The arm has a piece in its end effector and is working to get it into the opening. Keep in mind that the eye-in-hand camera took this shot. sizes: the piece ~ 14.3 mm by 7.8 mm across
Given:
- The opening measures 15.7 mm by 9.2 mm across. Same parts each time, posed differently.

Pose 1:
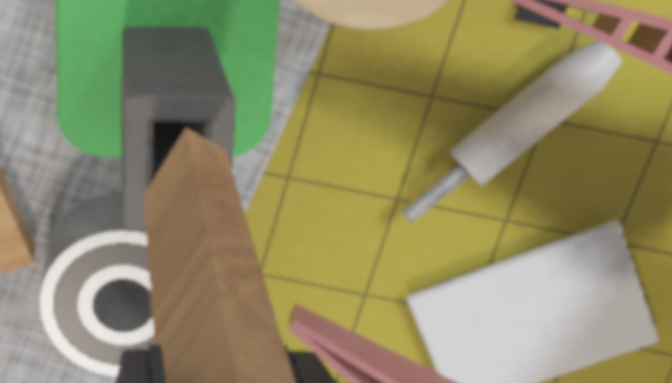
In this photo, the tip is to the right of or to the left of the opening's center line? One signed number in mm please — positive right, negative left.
0.8
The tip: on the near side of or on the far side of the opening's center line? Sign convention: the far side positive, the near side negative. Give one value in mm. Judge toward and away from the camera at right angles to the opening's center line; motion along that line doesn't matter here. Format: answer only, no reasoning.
-1.7
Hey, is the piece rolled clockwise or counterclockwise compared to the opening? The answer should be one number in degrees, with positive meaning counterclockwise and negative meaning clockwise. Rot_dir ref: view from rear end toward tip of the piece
-28
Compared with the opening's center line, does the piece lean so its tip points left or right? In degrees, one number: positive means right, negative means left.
0
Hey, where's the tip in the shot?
(184, 172)
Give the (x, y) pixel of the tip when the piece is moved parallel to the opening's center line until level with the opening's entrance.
(181, 155)

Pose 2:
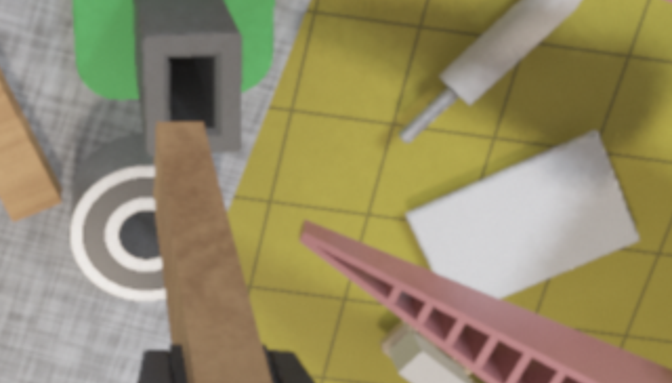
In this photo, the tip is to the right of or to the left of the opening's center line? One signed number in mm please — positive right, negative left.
-5.4
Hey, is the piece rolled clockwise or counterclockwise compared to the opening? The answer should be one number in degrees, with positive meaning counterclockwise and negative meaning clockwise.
-3
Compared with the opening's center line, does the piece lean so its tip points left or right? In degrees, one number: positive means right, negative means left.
1
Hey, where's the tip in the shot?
(177, 160)
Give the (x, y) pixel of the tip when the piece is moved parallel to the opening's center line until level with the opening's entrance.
(165, 98)

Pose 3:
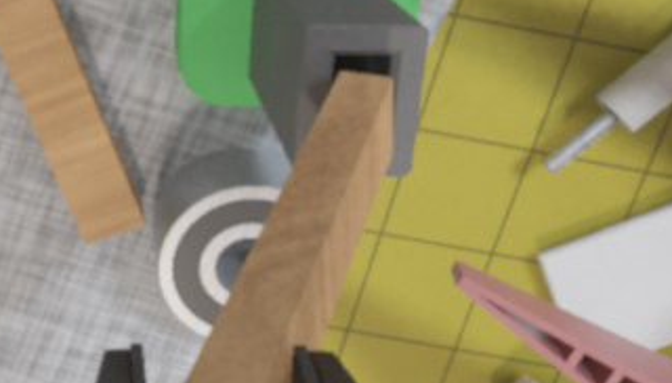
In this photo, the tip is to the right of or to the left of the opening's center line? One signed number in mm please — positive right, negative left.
0.0
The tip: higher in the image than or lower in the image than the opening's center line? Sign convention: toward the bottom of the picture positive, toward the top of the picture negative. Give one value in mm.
0.0
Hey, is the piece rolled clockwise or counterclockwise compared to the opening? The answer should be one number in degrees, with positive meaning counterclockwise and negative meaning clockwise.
7
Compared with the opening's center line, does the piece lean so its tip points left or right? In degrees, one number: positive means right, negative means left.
28
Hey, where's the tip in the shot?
(366, 112)
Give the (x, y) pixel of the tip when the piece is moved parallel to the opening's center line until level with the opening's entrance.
(360, 103)
